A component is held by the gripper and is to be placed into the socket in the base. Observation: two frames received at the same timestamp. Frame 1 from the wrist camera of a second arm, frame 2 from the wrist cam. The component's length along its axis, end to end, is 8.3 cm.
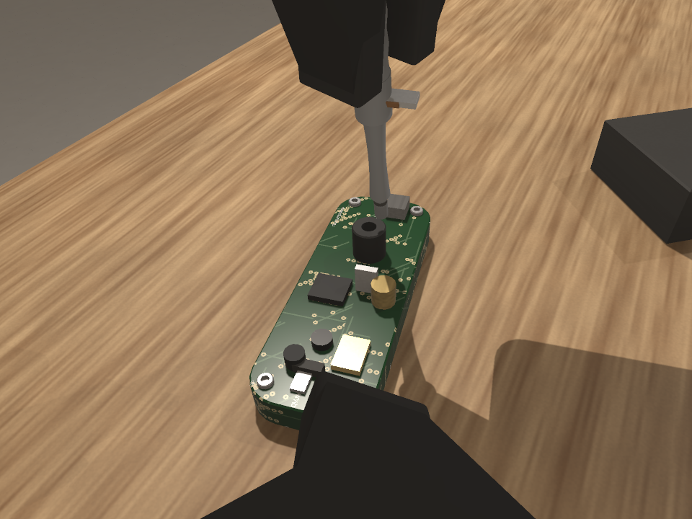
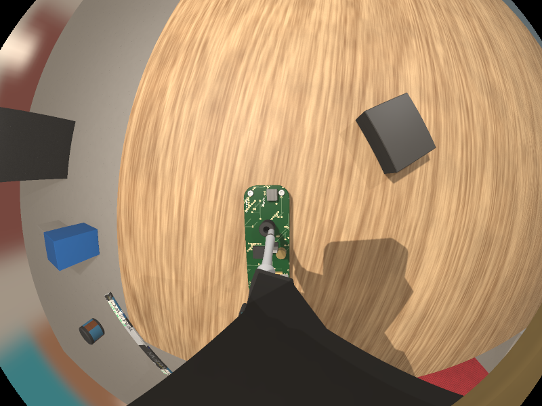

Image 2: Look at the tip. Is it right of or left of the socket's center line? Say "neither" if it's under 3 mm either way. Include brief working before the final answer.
Tip at (271, 231), socket at (266, 229)
Gap along the axis ≈ 5.3 mm
Pushed straight in, it lands at (272, 229)
Its miss has a component of 5.8 px right
Scale that way ≈ 1.47 px/mm
Offset = 5.8 / 1.47 = 3.9 mm
Final answer: Right
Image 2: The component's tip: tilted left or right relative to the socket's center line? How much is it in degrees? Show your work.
Tip at (271, 231)
30 mm back along its center line: (267, 259)
If it were straight, that would be at (265, 245)
The difference has a component of 1.6 px right
At about 1.95 px/mm, that's 1.6 / 1.95 = 0.8 mm
Its back end leans asin(0.8 / 30) = 2° that way, so its tip points left
Final answer: Left, 2 deg
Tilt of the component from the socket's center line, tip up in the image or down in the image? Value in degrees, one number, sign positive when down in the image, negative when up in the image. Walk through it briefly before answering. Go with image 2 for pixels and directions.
Tip at (271, 231)
30 mm back along its center line: (267, 259)
If it were straight, that would be at (265, 245)
The difference has a component of 14.8 px down in the image
At about 1.83 px/mm, that's 14.8 / 1.83 = 8.1 mm
Its back end leans asin(8.1 / 30) = 16° that way, so its tip points up in the image
Final answer: -16
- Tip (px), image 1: (381, 214)
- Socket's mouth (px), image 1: (368, 226)
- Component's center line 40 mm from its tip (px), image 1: (373, 111)
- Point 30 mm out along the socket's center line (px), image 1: (367, 139)
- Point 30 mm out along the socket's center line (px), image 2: (259, 242)
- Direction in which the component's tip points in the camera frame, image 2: [0.05, -0.38, 0.92]
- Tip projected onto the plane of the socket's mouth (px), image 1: (381, 228)
